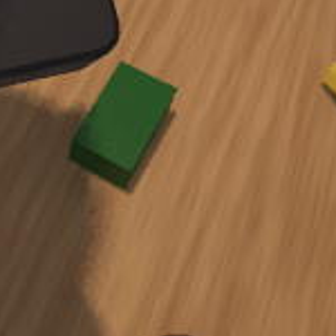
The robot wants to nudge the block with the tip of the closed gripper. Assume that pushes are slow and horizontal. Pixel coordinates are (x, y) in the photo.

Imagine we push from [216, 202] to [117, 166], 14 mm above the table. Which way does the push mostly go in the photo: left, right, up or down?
left

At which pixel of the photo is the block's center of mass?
[122, 123]

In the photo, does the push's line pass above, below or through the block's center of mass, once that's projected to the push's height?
Below it

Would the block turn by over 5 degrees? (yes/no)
yes
